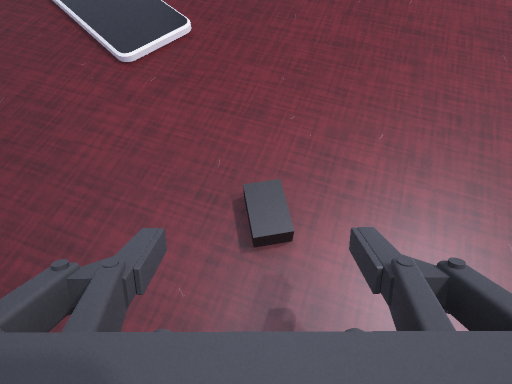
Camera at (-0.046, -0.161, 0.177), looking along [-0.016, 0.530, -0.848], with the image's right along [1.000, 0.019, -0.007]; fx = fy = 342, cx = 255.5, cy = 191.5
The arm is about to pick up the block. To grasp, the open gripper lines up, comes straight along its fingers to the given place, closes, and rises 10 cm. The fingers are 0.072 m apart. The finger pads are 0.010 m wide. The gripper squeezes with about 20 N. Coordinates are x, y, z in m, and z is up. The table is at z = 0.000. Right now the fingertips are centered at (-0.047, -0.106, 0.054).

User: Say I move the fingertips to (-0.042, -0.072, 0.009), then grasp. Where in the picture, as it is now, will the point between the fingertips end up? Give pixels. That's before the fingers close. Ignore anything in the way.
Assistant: (267, 217)

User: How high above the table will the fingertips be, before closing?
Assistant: 0.009 m

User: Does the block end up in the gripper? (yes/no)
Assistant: yes

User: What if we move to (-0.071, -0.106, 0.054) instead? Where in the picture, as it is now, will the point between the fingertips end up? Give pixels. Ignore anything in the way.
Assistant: (196, 238)
